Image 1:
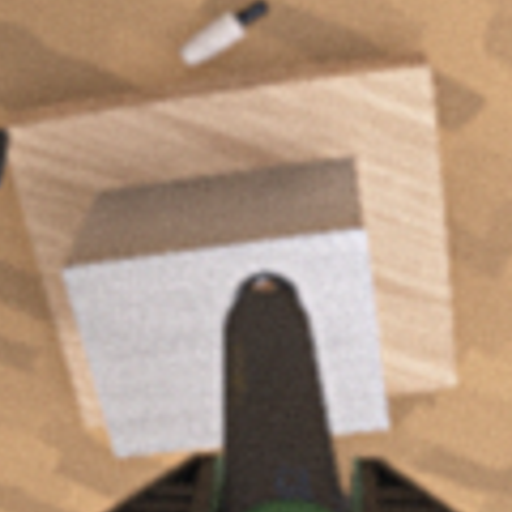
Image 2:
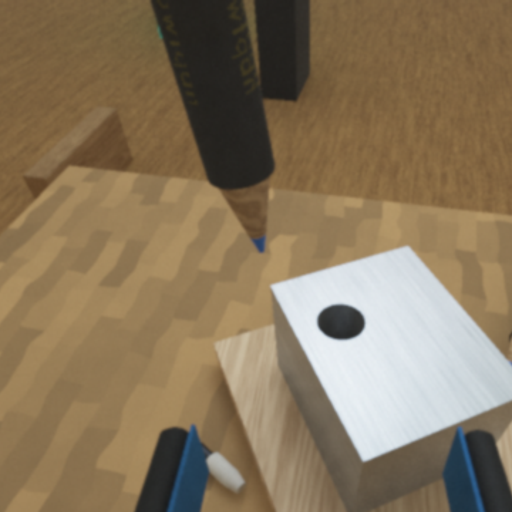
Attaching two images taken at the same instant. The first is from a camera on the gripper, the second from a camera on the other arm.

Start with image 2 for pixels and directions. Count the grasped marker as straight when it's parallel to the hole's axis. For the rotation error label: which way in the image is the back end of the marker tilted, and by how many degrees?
Left, 7°
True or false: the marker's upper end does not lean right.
true
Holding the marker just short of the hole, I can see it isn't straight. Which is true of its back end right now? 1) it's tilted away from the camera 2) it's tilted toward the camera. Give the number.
1
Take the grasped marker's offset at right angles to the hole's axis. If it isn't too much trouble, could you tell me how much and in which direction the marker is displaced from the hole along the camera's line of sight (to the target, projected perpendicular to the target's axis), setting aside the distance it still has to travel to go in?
6 mm toward the camera
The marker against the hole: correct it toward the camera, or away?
away
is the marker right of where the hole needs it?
no
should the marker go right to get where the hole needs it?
yes
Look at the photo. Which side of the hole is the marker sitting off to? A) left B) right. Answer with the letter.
A
